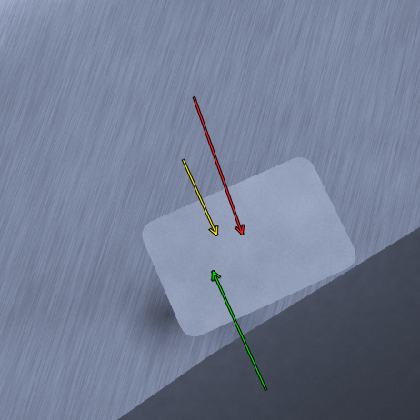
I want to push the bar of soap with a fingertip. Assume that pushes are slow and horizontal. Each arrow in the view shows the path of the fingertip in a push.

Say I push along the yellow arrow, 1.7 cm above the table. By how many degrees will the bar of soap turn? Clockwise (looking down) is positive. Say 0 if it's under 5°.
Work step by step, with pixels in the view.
The push goes from (183, 160) to (216, 234).
In the view, it goes mostly down.
The center of mass is at (245, 246).
The push's line passes left of the center of mass.
Pushing down, left of the center of mass, turns it counterclockwise.
Answer: -12
